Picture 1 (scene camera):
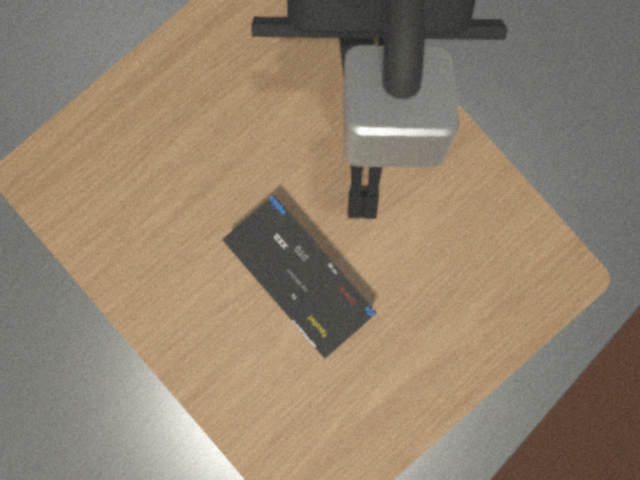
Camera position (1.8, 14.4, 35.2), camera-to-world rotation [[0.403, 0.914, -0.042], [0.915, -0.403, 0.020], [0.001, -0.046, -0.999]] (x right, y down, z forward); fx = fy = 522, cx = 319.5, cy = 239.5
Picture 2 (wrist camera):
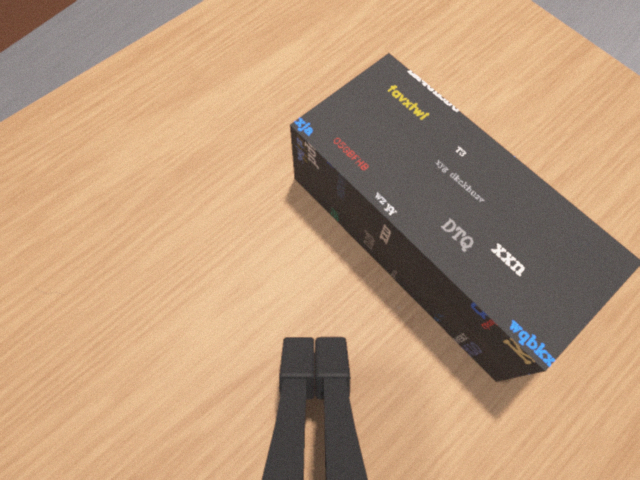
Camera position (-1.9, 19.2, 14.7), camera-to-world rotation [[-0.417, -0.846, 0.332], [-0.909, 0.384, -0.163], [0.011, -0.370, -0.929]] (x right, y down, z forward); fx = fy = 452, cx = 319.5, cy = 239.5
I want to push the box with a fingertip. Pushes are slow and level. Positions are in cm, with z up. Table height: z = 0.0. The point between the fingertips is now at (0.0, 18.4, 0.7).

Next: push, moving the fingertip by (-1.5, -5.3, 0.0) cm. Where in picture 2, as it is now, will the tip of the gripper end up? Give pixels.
(487, 321)

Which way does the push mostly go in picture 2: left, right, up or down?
right

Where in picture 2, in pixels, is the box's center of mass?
(441, 213)

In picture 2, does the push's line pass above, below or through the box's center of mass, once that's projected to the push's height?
Below it

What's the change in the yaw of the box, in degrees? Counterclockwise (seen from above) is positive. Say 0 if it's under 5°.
18
